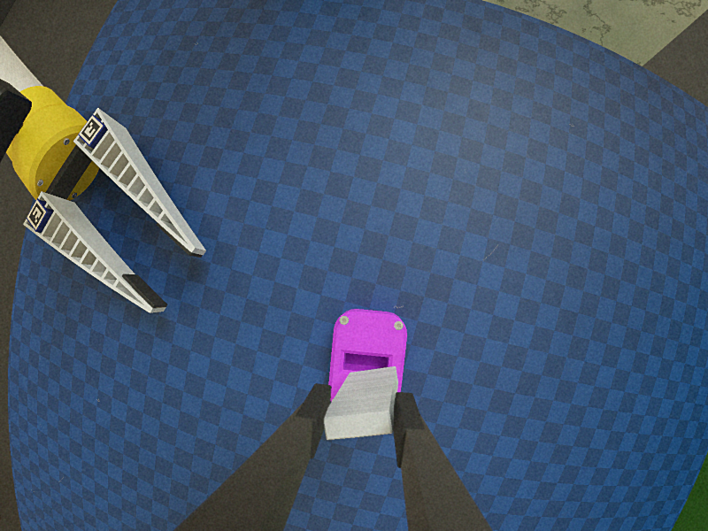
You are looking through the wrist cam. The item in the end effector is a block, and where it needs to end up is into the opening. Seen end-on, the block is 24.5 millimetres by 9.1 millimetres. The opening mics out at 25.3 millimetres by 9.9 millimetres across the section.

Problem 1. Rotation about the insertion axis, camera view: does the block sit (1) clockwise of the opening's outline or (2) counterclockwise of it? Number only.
2
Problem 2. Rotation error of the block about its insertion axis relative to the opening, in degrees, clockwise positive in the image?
-15
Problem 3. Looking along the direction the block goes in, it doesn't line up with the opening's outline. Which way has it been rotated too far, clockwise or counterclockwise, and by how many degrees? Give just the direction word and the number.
counterclockwise 15
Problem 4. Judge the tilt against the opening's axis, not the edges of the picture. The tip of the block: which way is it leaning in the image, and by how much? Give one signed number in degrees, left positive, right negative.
-5°
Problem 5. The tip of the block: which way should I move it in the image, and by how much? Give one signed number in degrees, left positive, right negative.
5°
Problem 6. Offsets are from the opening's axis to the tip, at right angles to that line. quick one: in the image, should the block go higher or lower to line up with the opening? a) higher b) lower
a
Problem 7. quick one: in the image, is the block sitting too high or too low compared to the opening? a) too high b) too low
b
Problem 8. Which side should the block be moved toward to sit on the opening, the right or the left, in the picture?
left
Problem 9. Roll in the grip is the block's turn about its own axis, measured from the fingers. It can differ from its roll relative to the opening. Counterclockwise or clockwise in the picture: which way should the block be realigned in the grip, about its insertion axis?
clockwise
